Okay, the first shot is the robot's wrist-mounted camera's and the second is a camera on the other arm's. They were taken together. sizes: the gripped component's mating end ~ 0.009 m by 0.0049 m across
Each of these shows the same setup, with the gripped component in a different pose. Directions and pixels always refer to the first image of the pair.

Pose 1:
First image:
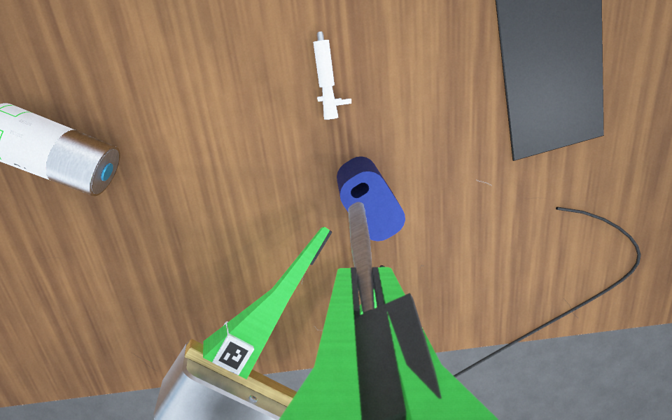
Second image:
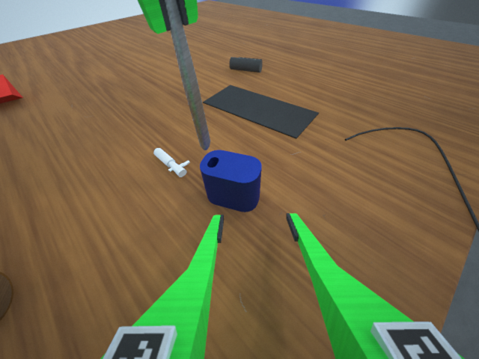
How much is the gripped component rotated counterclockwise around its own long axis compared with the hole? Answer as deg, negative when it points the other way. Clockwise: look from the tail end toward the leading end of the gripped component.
-5
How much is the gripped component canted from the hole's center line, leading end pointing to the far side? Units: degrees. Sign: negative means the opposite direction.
-1
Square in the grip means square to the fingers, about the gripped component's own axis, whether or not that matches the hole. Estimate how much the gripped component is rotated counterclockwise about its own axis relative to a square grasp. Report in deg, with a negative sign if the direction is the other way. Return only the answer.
+27
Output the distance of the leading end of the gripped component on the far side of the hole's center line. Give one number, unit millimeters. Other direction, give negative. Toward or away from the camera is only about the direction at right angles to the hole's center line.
+1.1
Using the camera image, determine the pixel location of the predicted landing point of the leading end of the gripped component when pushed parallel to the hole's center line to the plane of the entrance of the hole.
(352, 194)

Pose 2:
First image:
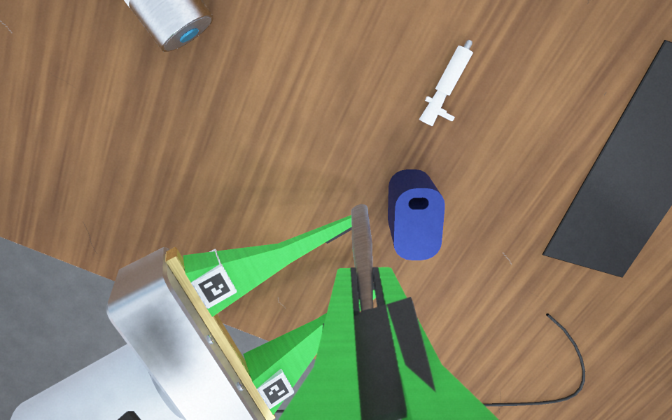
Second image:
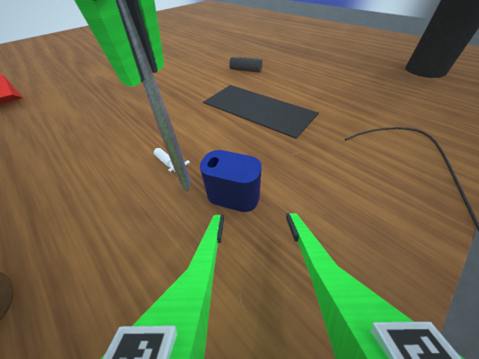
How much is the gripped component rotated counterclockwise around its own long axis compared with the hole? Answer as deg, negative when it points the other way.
+20
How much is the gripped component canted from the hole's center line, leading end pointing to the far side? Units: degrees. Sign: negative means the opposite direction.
0
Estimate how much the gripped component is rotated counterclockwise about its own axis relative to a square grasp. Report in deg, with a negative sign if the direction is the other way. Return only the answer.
+20
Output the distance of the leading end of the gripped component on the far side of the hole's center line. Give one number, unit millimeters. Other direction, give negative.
-10.7
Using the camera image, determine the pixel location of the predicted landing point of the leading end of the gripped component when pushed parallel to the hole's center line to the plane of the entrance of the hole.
(358, 201)

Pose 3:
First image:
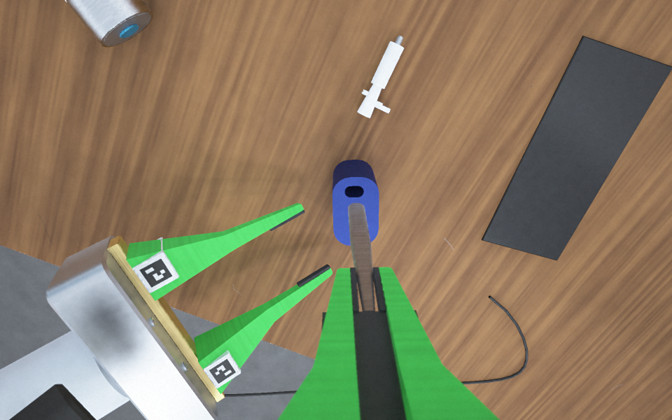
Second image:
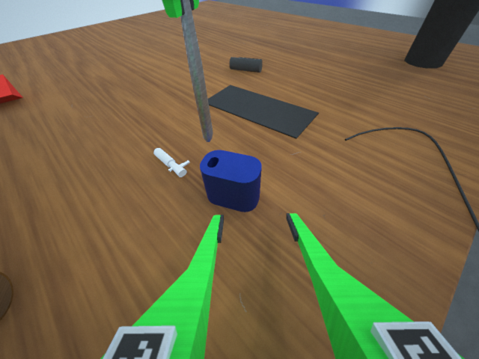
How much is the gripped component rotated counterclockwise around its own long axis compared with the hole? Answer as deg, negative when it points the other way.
0
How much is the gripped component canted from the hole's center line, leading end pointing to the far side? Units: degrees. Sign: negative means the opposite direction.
0
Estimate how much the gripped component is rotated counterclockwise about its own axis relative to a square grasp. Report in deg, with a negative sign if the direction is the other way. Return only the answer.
0
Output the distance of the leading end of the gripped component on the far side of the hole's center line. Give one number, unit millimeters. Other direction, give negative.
0.0
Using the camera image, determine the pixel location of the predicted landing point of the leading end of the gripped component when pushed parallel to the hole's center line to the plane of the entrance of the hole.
(354, 191)

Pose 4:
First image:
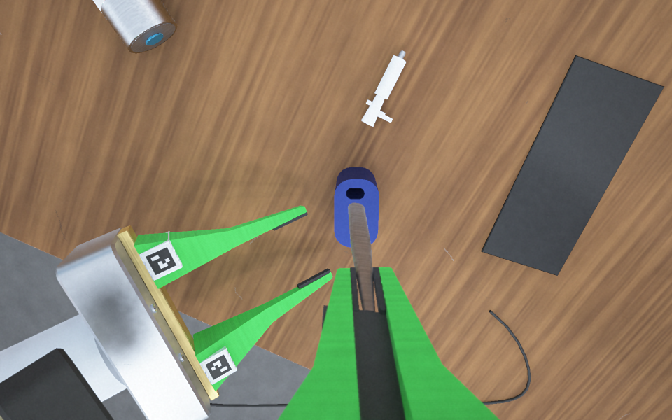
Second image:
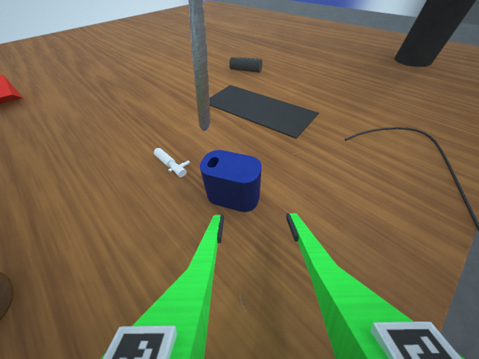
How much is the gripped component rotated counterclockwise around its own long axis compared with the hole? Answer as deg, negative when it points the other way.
-9
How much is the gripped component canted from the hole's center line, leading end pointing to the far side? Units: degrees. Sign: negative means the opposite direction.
-5
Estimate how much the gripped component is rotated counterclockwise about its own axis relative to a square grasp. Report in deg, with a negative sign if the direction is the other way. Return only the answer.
-11
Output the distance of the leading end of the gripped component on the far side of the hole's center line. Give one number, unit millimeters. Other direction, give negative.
-1.5
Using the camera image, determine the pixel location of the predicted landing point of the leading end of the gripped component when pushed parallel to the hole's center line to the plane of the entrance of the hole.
(355, 191)
